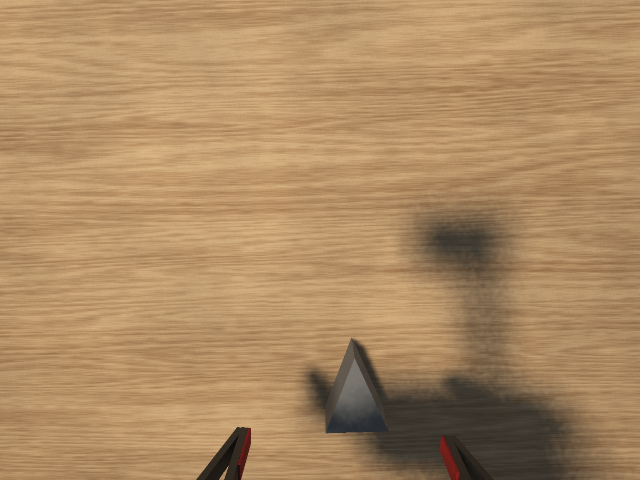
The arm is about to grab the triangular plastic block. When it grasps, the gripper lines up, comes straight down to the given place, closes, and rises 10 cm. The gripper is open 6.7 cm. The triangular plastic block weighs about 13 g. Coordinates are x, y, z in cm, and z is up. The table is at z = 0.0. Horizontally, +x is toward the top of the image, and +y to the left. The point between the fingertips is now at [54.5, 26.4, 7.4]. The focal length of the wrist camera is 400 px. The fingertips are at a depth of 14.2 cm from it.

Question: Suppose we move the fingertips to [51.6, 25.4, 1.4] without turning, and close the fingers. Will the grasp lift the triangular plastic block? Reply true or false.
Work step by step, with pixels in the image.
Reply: Open fingertips: [293, 411] and [424, 416]
Their height above the table: 1.4 cm
Way in: clear.
The fingers overlap it by 0.9 cm from their tips.
Width at the pads: 2.9 cm
Once gripped, the pads press on it about 10° from head-on.
Weight: about 13 g
Center of mass: [354, 394], 1.0 cm horizontally from the middle of where it's gripped
The pads can hold that.
Answer: true

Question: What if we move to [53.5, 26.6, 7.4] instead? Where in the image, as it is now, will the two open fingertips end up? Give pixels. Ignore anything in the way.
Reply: [246, 462] and [433, 469]

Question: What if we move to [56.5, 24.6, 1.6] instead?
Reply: [309, 322] and [446, 327]

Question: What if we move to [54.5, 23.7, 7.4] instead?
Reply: [328, 436] and [518, 443]

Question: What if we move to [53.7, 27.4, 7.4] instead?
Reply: [224, 455] and [411, 463]
